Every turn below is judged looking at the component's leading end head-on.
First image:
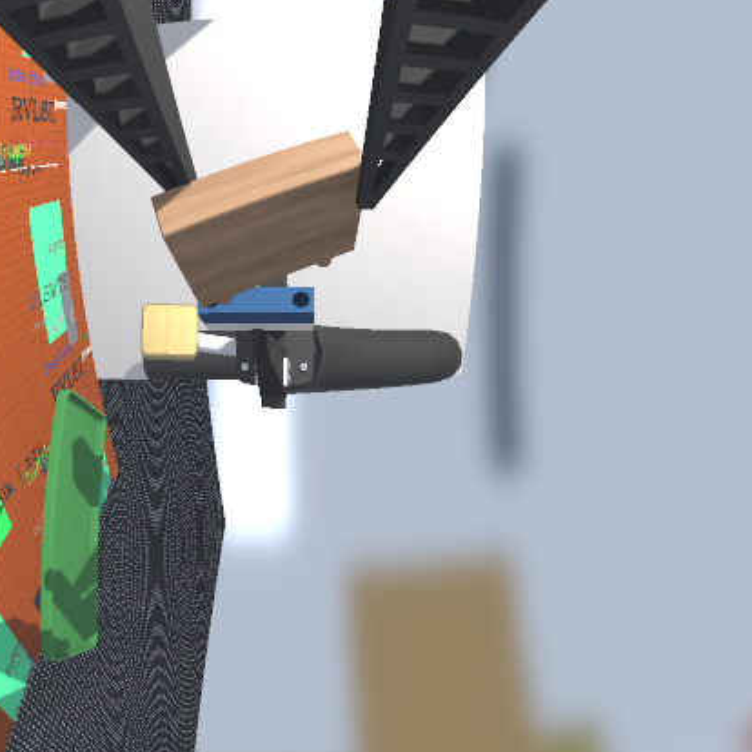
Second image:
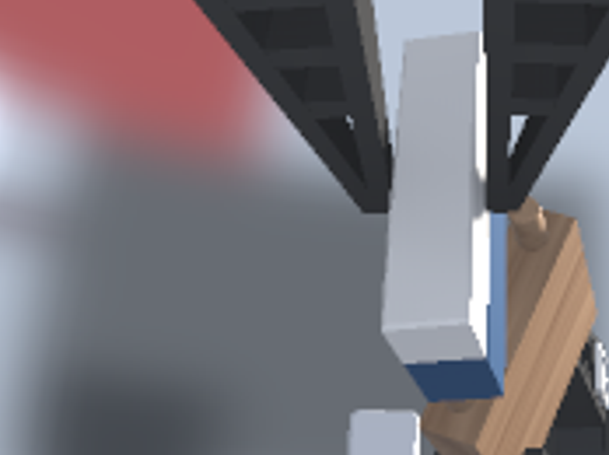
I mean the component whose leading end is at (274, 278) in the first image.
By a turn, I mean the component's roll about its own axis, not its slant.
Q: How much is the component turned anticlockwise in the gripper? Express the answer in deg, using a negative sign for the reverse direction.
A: -23
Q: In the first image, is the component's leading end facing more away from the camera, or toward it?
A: Away
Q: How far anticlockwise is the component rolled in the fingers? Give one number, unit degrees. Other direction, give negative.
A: -23
